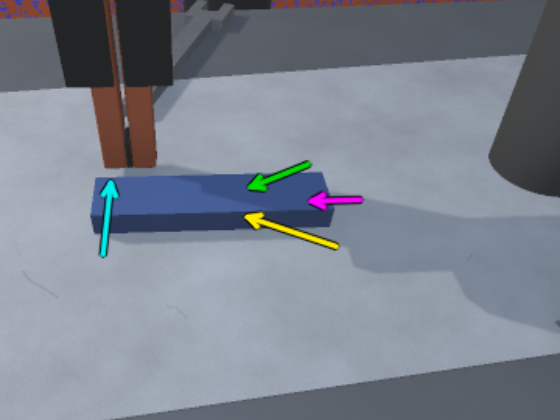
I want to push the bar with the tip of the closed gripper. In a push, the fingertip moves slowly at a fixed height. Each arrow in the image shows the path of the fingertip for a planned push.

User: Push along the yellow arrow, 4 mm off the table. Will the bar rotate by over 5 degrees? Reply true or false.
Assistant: true
